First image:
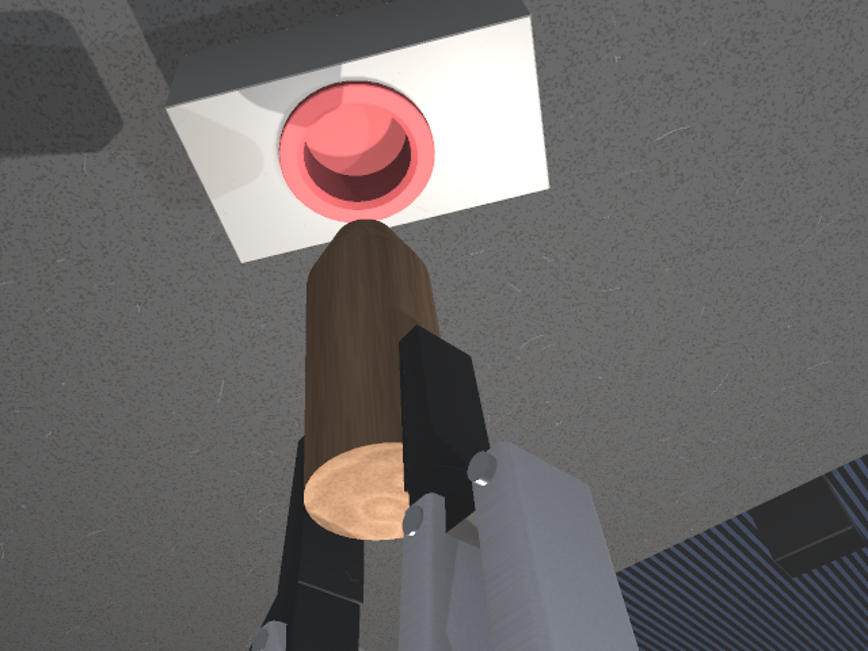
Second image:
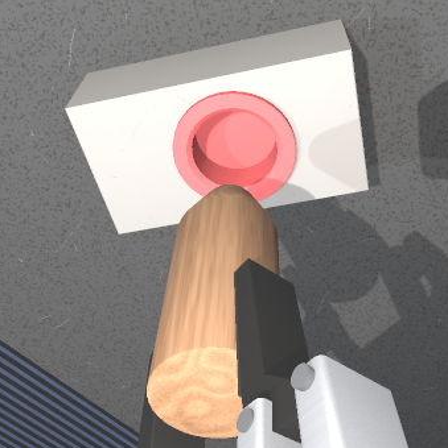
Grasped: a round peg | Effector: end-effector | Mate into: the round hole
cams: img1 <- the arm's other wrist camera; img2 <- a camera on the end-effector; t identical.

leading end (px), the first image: (365, 245)
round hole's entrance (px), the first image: (358, 159)
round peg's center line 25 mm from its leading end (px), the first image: (370, 303)
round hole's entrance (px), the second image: (234, 153)
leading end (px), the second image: (230, 206)
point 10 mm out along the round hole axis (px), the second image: (233, 165)
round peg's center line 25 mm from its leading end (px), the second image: (226, 250)
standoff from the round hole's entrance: 43.4 mm
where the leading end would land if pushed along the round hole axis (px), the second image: (234, 148)
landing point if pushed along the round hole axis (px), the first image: (358, 165)
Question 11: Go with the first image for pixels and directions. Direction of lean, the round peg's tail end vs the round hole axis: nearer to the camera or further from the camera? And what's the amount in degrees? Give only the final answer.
0°
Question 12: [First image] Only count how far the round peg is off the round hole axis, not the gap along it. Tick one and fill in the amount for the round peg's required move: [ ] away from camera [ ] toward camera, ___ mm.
Toward camera, 2.2 mm
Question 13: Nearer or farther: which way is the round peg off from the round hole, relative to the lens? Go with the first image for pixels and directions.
Farther
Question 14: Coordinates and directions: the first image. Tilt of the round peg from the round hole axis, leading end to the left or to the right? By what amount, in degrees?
0°
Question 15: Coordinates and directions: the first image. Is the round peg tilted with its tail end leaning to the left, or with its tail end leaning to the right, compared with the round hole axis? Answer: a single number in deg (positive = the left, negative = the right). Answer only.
0
